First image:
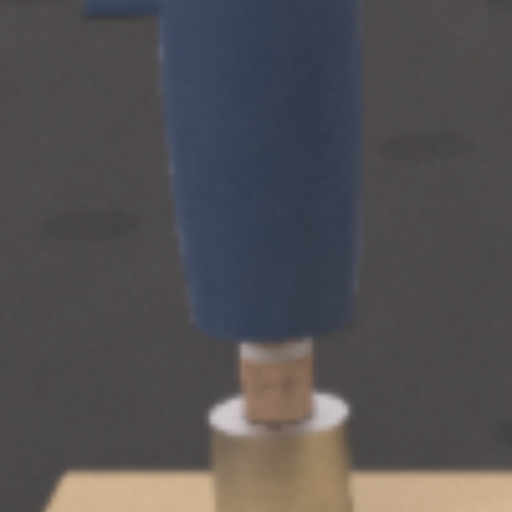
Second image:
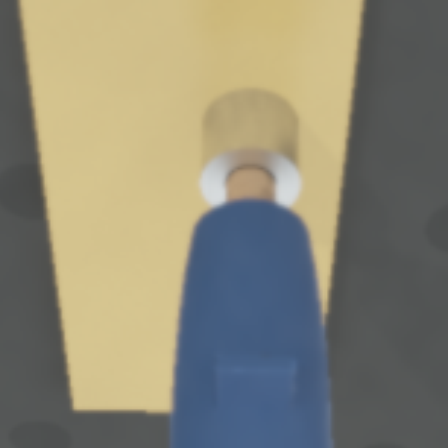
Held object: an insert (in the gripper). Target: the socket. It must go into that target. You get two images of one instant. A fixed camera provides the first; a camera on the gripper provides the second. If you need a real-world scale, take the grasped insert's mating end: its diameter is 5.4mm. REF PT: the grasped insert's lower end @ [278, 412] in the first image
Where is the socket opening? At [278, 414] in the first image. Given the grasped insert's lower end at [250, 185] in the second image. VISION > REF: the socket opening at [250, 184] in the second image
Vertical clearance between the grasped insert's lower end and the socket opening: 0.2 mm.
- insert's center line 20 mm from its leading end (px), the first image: [266, 159]
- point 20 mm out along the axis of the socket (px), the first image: [266, 161]
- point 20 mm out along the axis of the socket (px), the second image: [250, 335]
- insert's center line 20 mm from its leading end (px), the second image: [250, 336]
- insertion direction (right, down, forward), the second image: [-0.01, -0.87, 0.49]
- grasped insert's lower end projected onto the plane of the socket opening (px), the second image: [250, 184]
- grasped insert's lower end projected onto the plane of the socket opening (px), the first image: [278, 414]
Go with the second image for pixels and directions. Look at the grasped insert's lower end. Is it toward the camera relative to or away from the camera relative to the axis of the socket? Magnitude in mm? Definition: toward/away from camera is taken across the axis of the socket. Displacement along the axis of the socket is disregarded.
0.0 mm
